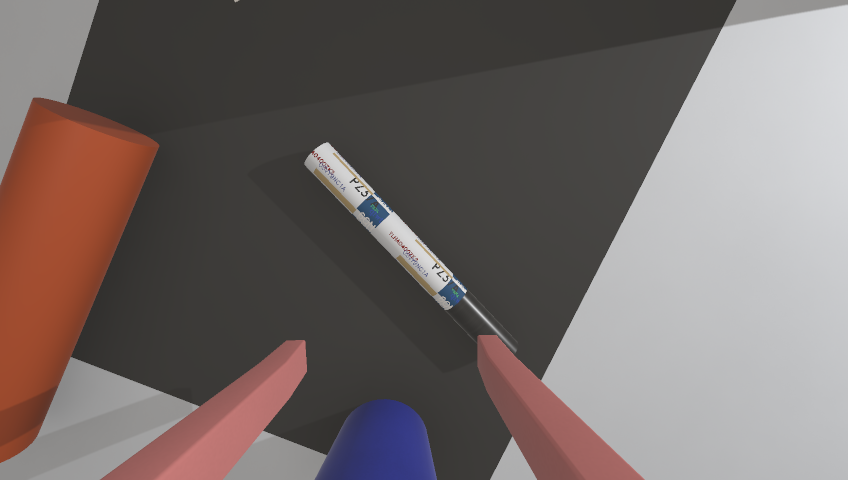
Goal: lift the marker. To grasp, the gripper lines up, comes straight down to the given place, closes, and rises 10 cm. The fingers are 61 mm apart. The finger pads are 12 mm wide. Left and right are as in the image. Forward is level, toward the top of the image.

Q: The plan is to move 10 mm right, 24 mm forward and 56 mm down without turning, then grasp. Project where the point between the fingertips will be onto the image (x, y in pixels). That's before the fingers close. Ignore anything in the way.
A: [418, 258]

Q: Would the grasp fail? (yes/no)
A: no
